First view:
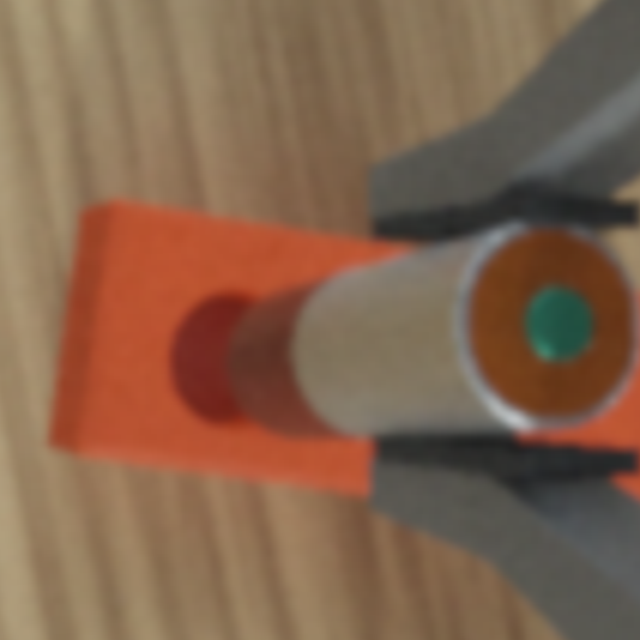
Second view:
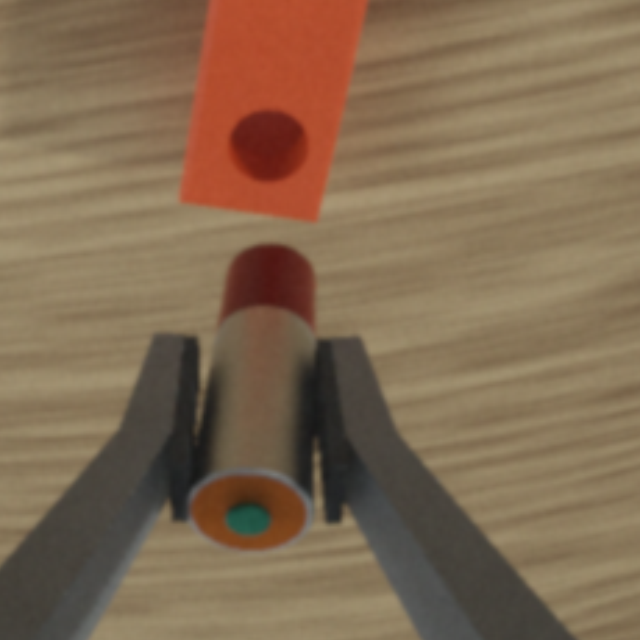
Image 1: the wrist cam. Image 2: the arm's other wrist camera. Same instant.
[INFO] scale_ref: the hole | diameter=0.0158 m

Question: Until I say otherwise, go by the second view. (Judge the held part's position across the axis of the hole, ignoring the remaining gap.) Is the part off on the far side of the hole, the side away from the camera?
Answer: Yes

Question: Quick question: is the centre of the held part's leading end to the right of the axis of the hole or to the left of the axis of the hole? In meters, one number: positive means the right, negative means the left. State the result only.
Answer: 0.000

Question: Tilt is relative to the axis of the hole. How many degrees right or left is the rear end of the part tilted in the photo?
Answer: 3.6° left.

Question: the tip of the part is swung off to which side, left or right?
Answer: right

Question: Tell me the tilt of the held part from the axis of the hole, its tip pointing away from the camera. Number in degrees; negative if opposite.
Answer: 2.2

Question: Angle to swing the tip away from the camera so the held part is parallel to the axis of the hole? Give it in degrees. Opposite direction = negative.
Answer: -2.2
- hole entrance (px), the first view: [236, 360]
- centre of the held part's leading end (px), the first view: [300, 364]
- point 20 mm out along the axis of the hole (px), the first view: [291, 362]
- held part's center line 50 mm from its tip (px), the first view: [554, 324]
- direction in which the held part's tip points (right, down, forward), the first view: [-0.33, 0.07, 0.94]
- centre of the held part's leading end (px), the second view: [271, 280]
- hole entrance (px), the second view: [268, 146]
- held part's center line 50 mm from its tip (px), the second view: [248, 514]
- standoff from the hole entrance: 0.039 m
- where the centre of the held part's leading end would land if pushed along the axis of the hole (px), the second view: [267, 169]
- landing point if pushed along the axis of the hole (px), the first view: [192, 359]
